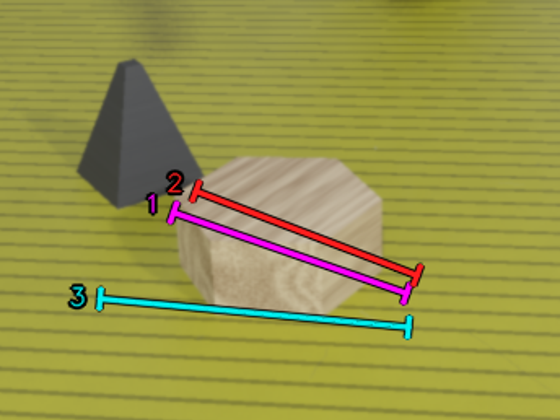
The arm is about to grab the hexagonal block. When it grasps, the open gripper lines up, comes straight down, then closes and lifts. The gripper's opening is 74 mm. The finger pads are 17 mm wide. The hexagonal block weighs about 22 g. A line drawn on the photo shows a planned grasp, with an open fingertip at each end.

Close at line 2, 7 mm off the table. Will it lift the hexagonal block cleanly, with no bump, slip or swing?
Yes.
